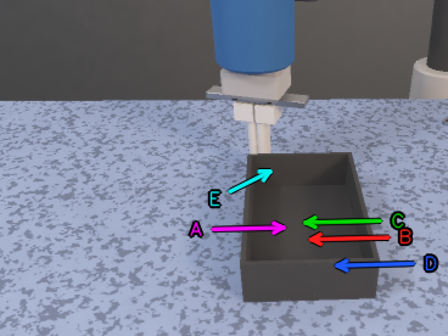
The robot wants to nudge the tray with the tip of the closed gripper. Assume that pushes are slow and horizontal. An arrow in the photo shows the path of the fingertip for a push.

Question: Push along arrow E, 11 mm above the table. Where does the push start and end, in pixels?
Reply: From (230, 191) to (269, 171)

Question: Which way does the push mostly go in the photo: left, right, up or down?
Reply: right

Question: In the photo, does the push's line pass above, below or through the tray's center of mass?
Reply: Above it

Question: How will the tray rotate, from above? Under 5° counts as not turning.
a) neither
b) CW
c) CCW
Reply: b
